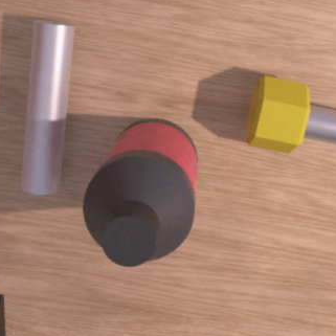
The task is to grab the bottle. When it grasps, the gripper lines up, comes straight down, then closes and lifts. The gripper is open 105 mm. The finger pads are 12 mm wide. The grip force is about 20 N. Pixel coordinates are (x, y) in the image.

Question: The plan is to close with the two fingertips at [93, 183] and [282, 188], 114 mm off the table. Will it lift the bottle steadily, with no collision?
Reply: No.
